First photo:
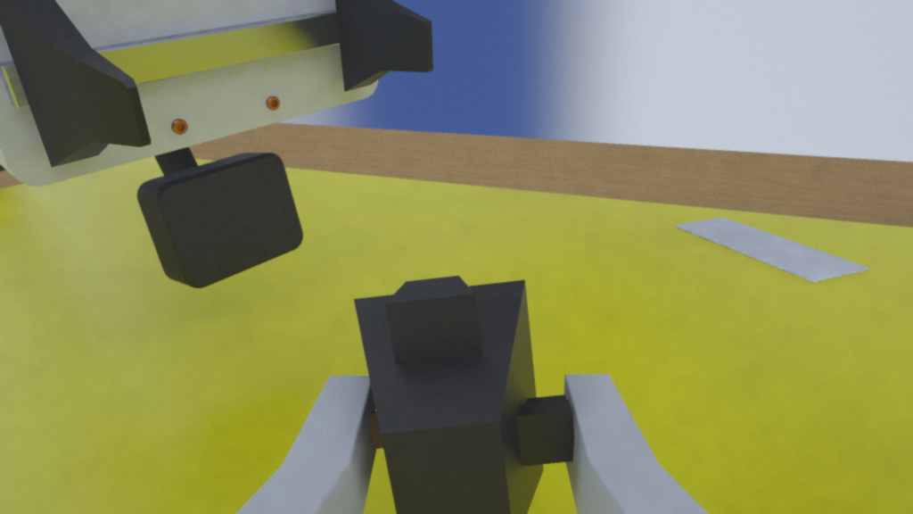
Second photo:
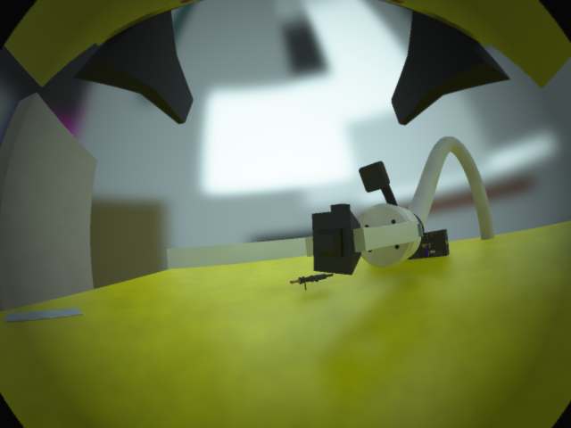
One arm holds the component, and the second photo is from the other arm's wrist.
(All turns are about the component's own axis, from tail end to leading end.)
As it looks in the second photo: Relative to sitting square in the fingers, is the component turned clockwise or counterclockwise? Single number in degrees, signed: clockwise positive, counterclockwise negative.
6
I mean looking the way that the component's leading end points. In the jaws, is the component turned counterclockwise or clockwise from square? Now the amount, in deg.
6° counterclockwise
